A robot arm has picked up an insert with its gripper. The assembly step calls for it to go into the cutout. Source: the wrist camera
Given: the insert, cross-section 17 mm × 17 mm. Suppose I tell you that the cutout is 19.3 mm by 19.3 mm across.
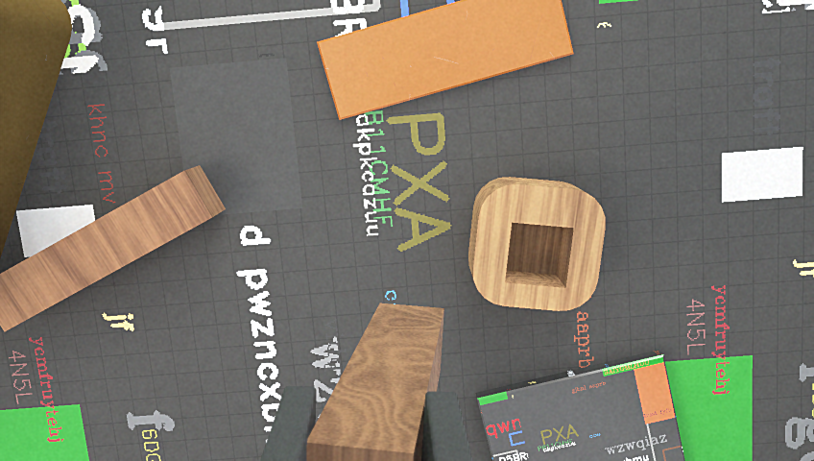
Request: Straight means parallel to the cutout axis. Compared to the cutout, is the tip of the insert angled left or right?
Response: Right.
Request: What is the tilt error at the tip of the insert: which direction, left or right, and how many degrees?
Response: Right, 6°
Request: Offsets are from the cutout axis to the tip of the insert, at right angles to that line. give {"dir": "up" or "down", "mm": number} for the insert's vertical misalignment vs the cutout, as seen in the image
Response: {"dir": "down", "mm": 13.1}
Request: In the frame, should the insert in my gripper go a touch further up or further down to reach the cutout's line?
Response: up
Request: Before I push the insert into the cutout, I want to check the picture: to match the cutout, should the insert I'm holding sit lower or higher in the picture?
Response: higher
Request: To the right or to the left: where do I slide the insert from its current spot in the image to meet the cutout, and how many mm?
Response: To the right, 40.1 mm
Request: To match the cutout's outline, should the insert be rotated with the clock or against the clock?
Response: with
